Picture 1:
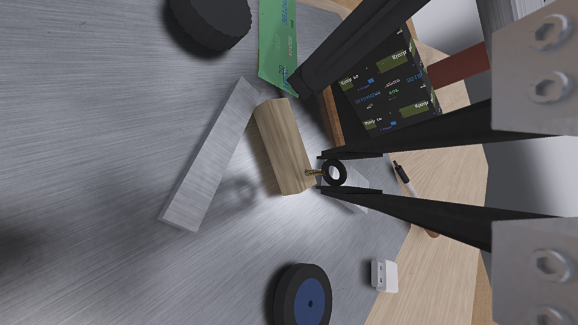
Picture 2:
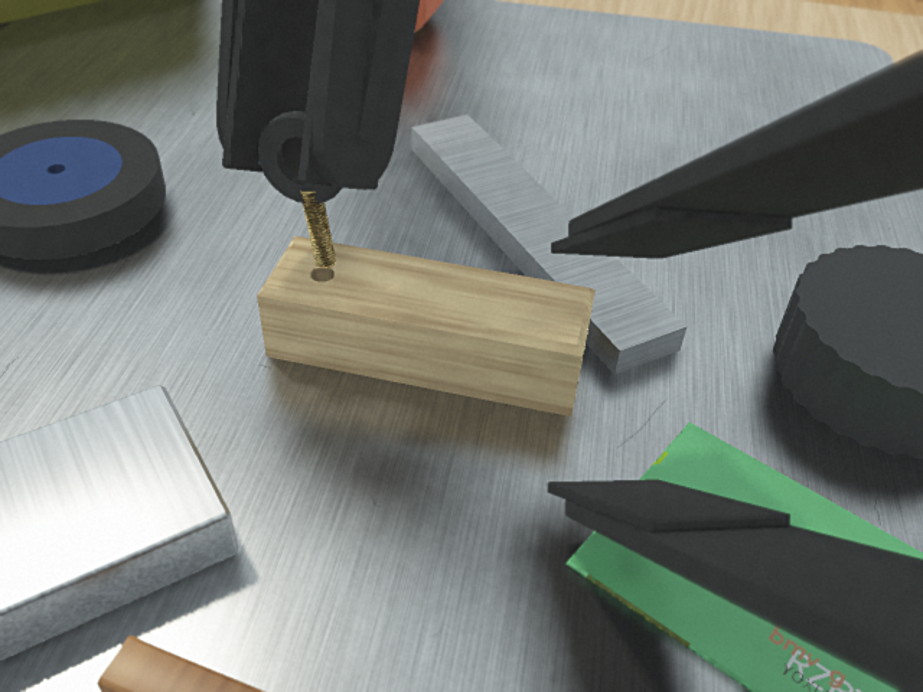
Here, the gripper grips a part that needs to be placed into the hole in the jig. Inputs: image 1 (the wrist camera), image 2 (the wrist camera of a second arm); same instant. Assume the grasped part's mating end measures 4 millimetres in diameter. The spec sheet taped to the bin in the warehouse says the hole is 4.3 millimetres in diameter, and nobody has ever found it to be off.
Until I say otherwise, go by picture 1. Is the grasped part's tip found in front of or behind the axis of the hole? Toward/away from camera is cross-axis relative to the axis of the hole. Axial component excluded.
In front
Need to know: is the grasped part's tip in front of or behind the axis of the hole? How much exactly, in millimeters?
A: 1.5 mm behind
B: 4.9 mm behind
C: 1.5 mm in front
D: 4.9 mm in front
C
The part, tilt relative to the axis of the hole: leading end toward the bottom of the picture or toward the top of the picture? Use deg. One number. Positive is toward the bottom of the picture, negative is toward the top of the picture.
-10
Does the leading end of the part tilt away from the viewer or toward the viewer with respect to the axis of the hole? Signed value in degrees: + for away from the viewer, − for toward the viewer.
5
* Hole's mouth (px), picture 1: (306, 172)
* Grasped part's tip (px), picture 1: (307, 172)
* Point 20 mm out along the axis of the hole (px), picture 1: (333, 166)
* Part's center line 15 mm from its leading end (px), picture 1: (326, 172)
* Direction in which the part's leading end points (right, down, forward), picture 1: [-0.69, 0.01, 0.72]
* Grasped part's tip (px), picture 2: (326, 263)
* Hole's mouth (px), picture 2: (322, 274)
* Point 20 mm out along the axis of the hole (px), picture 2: (314, 180)
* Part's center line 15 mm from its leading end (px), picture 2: (310, 188)
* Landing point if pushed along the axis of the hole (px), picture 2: (326, 269)
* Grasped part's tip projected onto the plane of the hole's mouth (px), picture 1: (305, 172)
